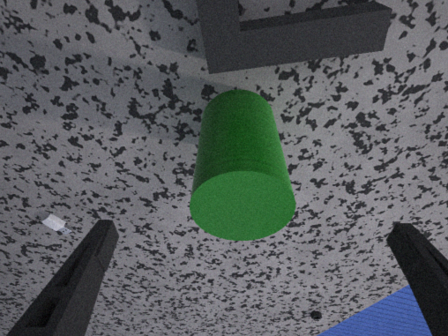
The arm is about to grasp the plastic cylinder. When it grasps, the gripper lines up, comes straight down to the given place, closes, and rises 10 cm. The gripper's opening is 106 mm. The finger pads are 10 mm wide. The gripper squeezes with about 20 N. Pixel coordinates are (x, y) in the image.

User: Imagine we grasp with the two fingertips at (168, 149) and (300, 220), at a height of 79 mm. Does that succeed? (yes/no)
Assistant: yes
